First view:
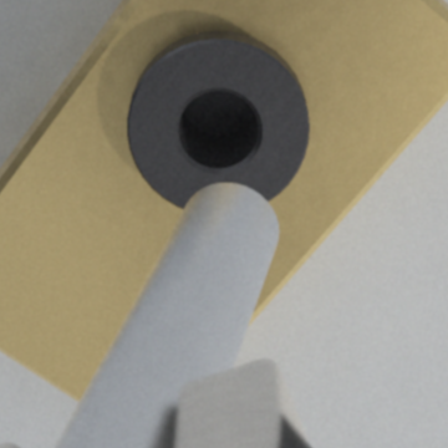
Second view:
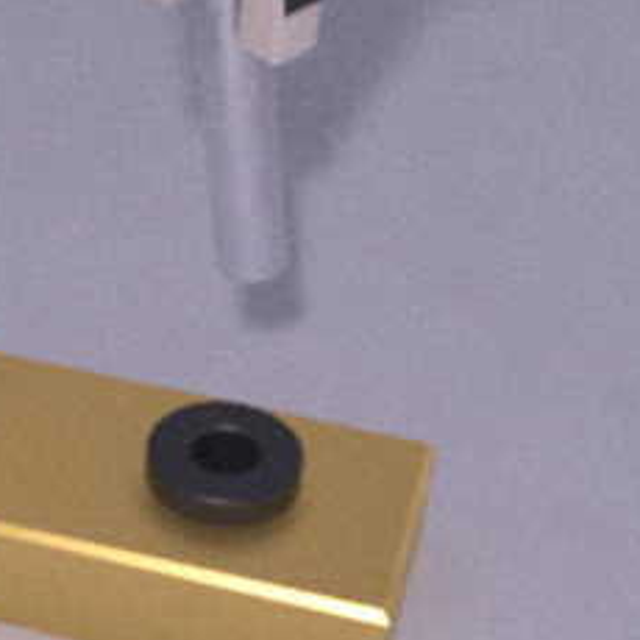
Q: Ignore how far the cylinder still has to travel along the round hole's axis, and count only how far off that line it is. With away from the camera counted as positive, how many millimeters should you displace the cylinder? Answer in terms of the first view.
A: 1 mm
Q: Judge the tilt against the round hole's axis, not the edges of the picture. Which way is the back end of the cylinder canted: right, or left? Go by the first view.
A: It's canted left.
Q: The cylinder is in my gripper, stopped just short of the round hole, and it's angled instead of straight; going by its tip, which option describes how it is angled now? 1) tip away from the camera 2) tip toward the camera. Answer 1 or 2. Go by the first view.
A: 2
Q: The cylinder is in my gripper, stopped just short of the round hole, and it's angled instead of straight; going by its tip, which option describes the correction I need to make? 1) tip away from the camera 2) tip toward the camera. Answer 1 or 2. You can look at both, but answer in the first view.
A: 1
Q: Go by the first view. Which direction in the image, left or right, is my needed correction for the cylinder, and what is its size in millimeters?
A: Left, 2 mm
